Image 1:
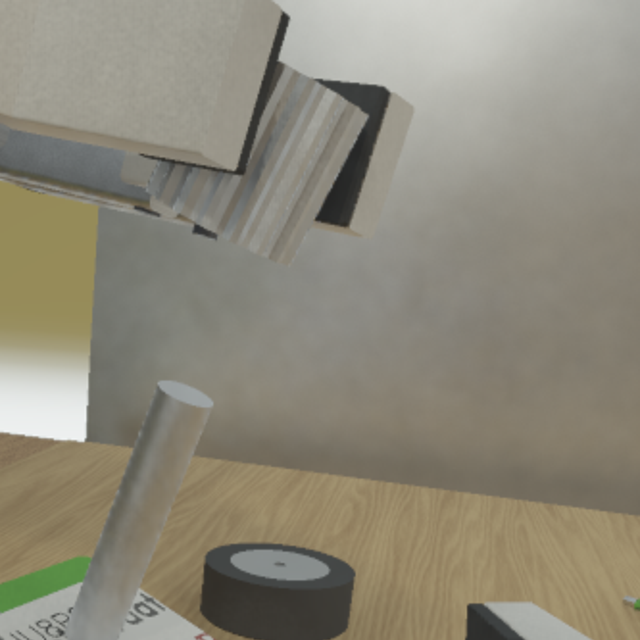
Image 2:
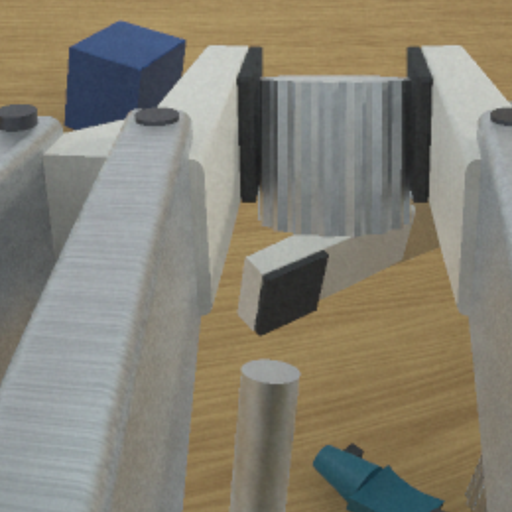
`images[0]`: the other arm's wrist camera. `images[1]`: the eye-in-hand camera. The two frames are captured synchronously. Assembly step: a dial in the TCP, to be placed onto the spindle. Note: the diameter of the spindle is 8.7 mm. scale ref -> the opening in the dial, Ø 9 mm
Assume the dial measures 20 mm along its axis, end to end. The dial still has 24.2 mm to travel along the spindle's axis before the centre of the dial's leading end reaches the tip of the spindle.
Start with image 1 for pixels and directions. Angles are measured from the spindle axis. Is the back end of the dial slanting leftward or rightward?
It slants rightward.

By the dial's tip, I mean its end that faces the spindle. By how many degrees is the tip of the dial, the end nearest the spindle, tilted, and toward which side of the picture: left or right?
5° to the left

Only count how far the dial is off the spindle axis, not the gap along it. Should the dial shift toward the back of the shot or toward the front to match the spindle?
Toward the back

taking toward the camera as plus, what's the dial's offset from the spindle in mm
+5.5 mm

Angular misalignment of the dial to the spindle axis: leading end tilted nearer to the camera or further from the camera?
nearer

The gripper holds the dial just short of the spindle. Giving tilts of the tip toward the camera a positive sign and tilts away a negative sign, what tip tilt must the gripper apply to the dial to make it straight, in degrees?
-3°

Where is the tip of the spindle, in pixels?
(185, 393)

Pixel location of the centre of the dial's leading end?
(218, 227)

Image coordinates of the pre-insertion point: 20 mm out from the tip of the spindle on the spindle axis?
(237, 262)

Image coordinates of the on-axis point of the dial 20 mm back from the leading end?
(292, 76)

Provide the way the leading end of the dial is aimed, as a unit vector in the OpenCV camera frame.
[-0.44, 0.82, 0.35]

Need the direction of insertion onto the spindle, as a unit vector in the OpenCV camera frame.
[-0.35, 0.84, 0.41]

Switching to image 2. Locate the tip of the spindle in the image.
(270, 371)

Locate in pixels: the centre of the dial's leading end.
(334, 220)

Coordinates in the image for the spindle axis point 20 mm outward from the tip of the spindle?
(283, 244)

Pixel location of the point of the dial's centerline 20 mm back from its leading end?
(334, 79)

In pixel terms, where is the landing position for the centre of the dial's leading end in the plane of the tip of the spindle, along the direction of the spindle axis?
(316, 374)

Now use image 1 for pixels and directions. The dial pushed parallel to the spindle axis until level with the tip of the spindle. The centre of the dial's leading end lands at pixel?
(155, 393)

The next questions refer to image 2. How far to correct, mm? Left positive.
6.8 mm

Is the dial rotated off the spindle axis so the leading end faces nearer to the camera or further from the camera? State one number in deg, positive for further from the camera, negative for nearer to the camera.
-2

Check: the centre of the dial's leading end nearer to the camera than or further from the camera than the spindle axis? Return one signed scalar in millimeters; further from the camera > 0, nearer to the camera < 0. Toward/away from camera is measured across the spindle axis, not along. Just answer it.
0.6
